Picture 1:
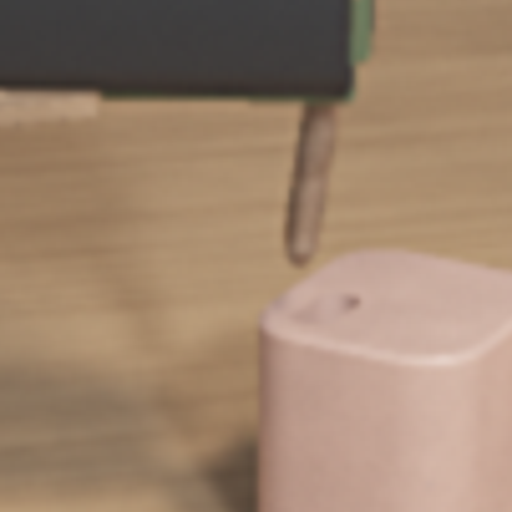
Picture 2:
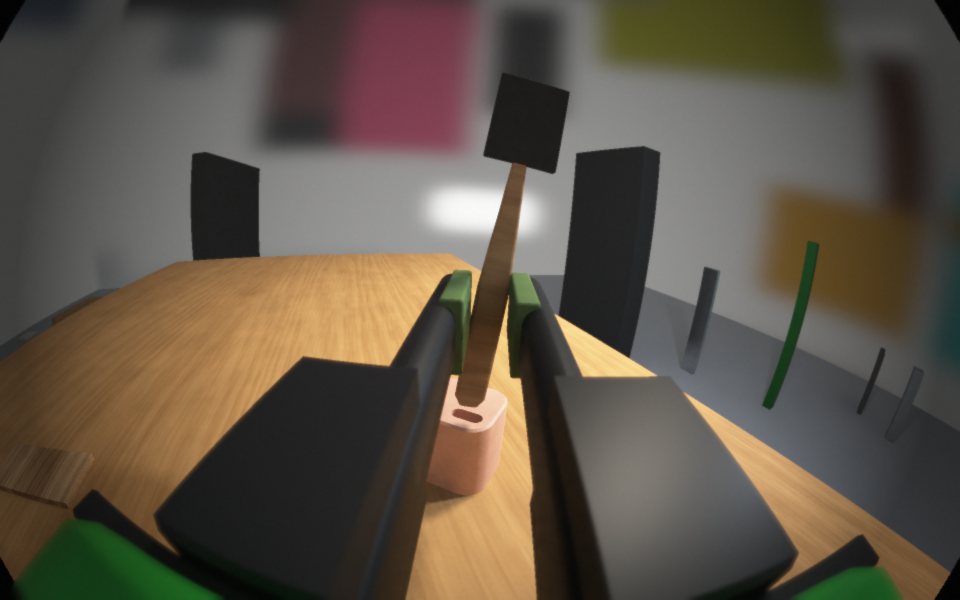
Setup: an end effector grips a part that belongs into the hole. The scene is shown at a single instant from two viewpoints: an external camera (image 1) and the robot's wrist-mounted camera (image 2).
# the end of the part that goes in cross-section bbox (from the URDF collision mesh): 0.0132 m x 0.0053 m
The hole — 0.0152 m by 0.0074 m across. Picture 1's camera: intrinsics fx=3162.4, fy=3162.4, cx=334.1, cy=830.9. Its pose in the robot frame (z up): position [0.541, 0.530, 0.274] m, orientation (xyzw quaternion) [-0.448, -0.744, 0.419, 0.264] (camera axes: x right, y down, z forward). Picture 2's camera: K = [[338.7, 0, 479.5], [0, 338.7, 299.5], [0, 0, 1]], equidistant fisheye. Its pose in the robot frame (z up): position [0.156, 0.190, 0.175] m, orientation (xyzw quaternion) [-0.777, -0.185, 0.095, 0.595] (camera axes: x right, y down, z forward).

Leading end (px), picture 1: [297, 255]
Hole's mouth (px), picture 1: [326, 309]
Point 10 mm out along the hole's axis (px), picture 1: [327, 250]
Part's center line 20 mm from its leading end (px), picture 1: [315, 144]
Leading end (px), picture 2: [468, 405]
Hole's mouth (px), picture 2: [466, 415]
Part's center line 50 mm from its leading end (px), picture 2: [492, 292]
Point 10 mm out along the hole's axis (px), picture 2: [468, 397]
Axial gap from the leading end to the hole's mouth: 9.1 mm
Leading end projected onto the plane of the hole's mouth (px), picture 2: [466, 421]
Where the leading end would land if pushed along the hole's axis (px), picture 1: [297, 308]
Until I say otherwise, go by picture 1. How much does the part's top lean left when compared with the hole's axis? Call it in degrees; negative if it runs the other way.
-7.5
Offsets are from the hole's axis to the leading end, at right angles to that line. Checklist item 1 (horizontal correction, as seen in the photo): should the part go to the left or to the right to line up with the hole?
Right
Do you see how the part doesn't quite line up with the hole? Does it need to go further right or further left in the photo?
It needs to go further right.
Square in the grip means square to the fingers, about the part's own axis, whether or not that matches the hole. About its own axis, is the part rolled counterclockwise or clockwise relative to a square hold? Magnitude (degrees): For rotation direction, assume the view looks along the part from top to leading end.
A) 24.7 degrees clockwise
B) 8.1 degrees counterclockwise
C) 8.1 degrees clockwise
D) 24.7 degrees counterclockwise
B
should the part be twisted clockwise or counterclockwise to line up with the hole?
clockwise
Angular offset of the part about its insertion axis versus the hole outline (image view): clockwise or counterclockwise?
counterclockwise
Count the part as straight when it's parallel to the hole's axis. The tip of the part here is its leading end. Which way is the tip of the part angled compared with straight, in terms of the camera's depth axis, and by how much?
Away from the camera, 8.3°
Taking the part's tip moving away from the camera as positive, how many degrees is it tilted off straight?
8.3°
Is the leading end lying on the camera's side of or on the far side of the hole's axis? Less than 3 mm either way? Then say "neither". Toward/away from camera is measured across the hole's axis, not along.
neither
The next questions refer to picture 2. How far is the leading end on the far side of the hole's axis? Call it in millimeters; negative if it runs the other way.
-4.7
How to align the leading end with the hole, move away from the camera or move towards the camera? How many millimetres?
Away, 4.7 mm
